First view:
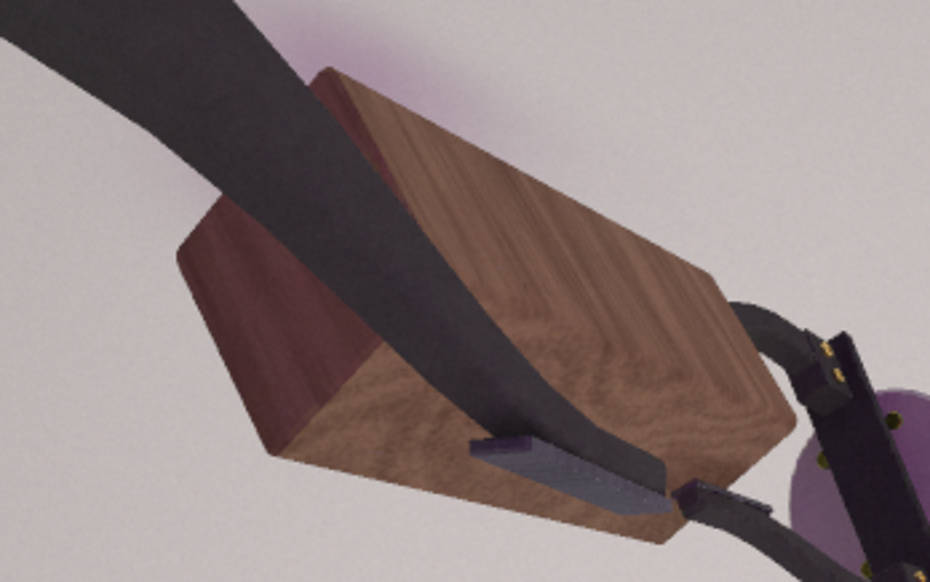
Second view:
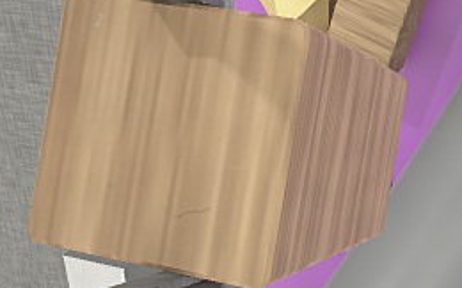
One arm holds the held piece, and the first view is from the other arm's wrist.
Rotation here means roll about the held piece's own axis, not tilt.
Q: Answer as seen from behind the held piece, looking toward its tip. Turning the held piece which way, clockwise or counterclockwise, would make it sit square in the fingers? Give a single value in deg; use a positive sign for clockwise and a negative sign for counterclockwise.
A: -10
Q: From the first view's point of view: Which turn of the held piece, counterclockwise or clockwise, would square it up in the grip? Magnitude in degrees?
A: Clockwise, 10°
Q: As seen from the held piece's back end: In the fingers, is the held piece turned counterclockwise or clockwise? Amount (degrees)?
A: Clockwise, 10°
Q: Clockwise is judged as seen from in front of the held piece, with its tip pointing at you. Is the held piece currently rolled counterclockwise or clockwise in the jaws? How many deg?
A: Counterclockwise, 10°
